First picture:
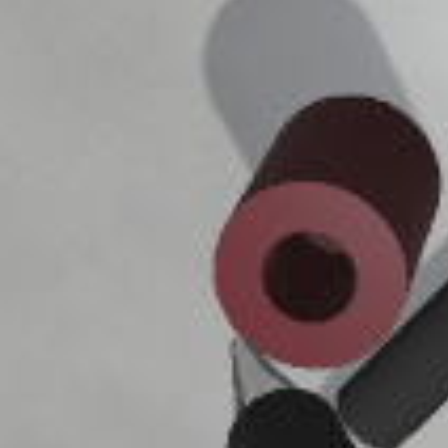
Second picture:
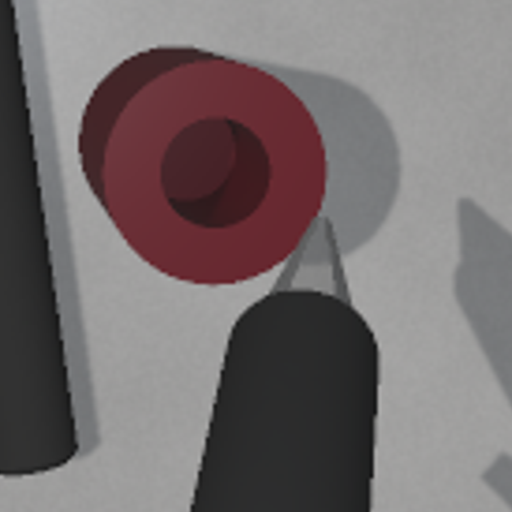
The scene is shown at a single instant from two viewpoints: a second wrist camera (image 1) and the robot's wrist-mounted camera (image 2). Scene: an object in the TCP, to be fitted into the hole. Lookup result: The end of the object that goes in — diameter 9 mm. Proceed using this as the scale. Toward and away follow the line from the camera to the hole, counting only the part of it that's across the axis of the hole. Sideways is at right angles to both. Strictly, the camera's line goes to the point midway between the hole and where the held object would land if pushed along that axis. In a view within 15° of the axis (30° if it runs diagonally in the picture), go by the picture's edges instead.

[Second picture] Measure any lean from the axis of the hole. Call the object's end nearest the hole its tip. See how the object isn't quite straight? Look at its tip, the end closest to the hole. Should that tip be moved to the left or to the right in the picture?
Left
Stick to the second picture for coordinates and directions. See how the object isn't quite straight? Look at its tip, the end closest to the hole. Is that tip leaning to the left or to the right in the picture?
Right
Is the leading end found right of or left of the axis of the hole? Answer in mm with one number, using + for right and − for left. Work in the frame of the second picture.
5
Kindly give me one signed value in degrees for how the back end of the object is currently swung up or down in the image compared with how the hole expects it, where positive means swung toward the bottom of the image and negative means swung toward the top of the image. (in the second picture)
+16°
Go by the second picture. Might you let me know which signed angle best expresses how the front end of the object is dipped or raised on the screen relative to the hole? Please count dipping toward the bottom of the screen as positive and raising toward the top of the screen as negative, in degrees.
-16°
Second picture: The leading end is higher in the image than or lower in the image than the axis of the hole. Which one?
lower
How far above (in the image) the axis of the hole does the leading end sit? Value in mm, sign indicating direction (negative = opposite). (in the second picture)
-1
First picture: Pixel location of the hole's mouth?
[309, 278]
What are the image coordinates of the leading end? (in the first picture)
[238, 343]
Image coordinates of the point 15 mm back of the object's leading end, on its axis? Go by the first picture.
[266, 403]
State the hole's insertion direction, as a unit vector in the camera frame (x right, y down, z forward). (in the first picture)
[0.17, -0.54, 0.82]
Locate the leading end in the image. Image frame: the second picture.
[321, 225]
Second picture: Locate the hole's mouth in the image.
[215, 173]
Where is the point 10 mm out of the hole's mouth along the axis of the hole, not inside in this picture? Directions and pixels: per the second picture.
[230, 184]
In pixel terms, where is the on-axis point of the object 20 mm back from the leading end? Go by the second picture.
[306, 332]
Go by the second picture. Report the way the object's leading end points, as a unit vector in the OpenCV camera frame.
[0.16, -0.32, 0.94]
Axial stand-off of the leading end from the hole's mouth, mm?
30 mm
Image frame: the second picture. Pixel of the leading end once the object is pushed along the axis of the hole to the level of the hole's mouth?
[261, 184]
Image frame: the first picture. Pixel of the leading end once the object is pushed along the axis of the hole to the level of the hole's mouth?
[290, 241]
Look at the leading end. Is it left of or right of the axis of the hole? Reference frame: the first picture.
left
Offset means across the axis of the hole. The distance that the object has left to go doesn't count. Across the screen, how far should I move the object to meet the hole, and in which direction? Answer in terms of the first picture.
4 mm to the right
